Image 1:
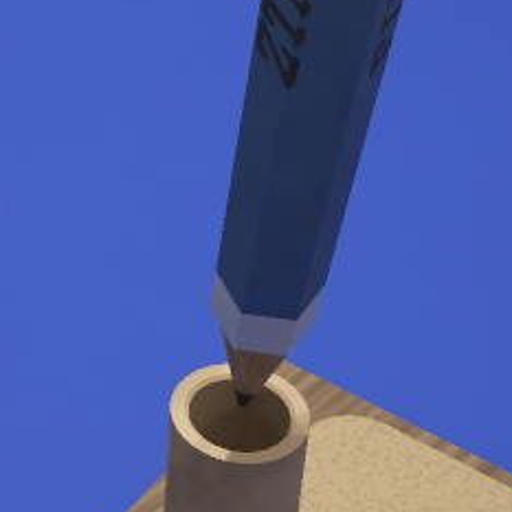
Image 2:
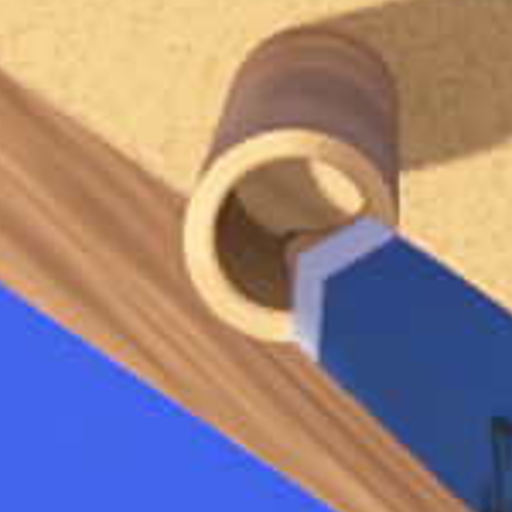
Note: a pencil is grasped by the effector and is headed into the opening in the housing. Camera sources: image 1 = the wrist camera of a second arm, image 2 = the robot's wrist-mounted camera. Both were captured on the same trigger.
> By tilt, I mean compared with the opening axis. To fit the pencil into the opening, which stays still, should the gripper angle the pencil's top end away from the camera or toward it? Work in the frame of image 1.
Angle the top end 17 degrees away from the camera.
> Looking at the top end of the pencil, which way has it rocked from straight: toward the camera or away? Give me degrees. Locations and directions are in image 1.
Toward the camera, 17°
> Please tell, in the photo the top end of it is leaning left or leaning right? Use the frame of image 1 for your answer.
right
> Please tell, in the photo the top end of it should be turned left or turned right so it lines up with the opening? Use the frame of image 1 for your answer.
left
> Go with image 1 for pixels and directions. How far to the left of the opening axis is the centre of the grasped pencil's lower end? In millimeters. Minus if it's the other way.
-0.2
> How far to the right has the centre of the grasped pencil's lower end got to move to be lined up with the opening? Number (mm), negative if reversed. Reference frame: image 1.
-0.2
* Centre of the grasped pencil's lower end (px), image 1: (242, 402)
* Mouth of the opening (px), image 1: (239, 411)
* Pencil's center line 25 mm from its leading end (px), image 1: (271, 272)
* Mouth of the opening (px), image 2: (291, 236)
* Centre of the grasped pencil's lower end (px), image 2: (291, 237)
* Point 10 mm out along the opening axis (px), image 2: (285, 273)
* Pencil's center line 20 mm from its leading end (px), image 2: (371, 303)
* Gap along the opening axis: 1.3 mm
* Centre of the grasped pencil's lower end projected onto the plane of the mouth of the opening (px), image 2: (292, 232)
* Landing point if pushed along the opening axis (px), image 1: (241, 411)
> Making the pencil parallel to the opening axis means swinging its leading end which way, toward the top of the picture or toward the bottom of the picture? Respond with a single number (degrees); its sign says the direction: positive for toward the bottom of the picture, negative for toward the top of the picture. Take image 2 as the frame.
-1
